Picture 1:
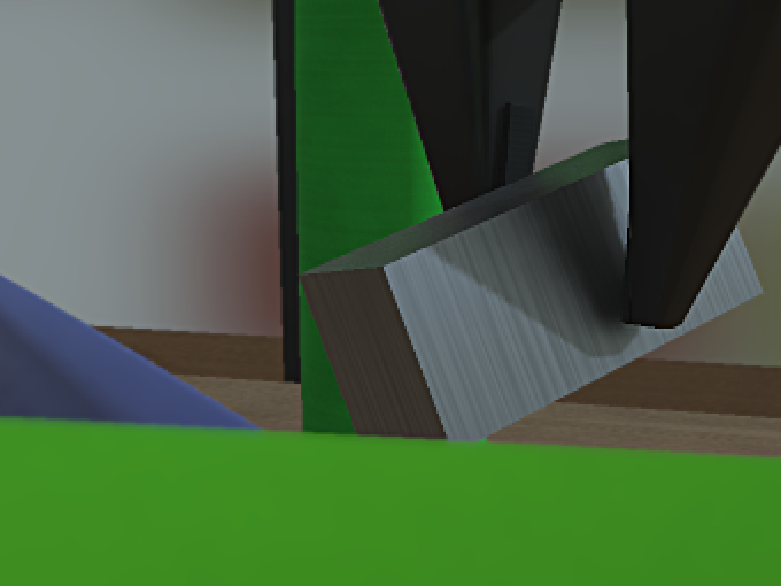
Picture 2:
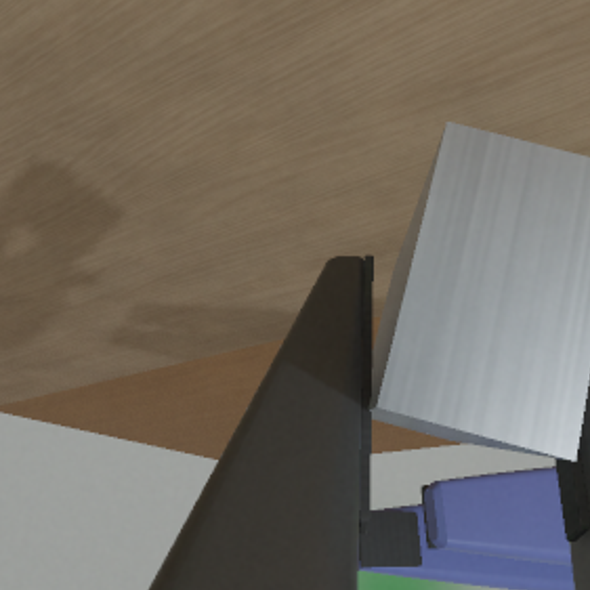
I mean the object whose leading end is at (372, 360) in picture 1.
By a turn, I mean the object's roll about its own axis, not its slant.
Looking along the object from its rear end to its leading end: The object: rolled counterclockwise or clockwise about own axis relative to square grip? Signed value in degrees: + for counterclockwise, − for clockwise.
-12.7

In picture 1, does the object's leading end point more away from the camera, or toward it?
Toward
